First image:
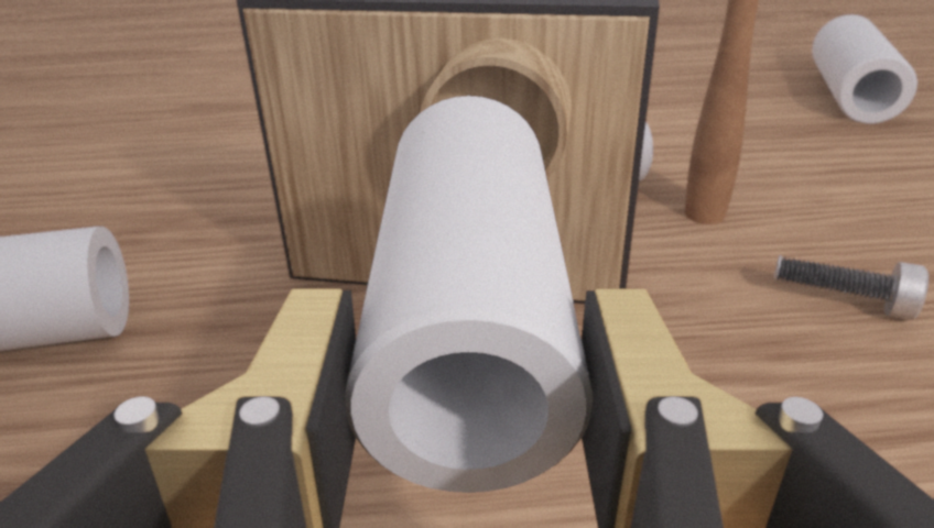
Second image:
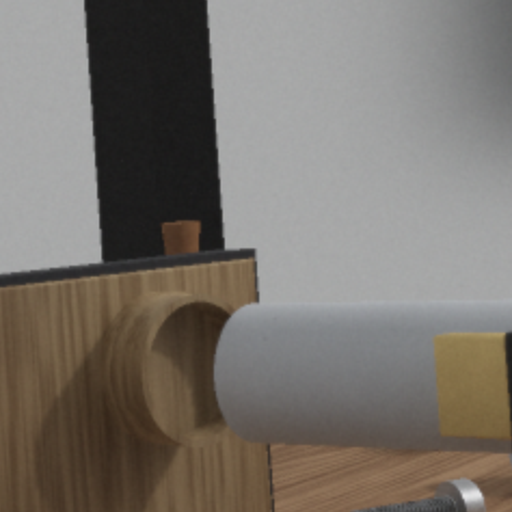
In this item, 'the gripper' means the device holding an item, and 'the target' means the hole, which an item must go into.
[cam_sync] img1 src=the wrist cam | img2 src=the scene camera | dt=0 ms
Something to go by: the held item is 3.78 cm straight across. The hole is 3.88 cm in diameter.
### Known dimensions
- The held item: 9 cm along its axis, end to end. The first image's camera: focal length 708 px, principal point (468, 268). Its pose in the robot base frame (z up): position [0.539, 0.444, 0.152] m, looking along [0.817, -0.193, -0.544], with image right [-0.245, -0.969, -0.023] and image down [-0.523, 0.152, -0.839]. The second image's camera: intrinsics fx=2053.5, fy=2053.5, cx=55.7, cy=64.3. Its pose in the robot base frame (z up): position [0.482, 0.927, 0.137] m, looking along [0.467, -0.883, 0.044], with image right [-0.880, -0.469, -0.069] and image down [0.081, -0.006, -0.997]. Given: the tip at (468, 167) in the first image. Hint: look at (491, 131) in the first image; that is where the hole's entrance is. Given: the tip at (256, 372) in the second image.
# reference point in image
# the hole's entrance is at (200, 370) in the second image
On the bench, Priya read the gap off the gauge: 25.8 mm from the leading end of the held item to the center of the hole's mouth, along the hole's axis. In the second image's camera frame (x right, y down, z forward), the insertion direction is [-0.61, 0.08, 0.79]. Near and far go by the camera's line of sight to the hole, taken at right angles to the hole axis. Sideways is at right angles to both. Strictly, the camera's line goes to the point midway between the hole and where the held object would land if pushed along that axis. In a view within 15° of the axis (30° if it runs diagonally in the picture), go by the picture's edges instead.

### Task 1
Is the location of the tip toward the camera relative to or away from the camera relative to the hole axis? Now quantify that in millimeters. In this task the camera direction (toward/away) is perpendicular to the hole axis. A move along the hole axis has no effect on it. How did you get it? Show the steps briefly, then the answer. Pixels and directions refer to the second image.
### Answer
The second image: tip at (256, 372), hole at (200, 370)
The first image: tip at (468, 167), hole at (491, 131)
Let g be the gap along the axis, d the offset away from the second image's camera, and s the offset downward in the second image
s ≈ -0.2 mm
In the second image it looks 15.5 mm out along the axis: 0.66 g + 0.75 d = 15.5
In the first image it looks -2.1 mm across the axis (right is positive): 0.98 d + 0.2 s = -2.1
Solving: g = 25.9 mm, d = -2.1 mm
Answer: 2.1 mm toward
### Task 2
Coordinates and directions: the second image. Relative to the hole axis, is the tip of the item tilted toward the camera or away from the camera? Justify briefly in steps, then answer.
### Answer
Tip at (256, 372)
50 mm back along its center line: (413, 375)
If it were straight, that would be at (391, 381)
The difference has a component of 23.9 px away from the camera
At about 2.72 px/mm, that's 23.9 / 2.72 = 8.8 mm
Its tail end leans asin(8.8 / 50) = 10° that way, so its tip points toward the camera
Answer: toward
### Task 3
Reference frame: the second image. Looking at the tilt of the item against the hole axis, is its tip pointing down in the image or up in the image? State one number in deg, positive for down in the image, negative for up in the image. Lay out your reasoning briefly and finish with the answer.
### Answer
Tip at (256, 372)
50 mm back along its center line: (413, 375)
If it were straight, that would be at (391, 381)
The difference has a component of 7.7 px up in the image
At about 3.96 px/mm, that's 7.7 / 3.96 = 1.9 mm
Its tail end leans asin(1.9 / 50) = 2° that way, so its tip points down in the image
Answer: +2
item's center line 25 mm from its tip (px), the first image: (468, 212)
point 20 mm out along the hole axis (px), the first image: (480, 160)
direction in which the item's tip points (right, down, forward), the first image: [0.00, -0.54, 0.84]
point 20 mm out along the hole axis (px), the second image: (248, 373)
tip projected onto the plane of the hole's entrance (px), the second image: (194, 369)
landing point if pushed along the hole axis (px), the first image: (484, 129)
